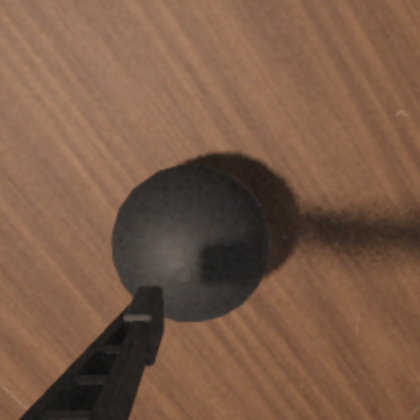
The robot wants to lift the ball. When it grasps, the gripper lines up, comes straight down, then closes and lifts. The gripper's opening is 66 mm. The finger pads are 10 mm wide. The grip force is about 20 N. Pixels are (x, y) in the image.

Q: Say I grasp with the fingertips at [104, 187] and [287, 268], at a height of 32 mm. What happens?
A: It's held firmly, and lifts cleanly.
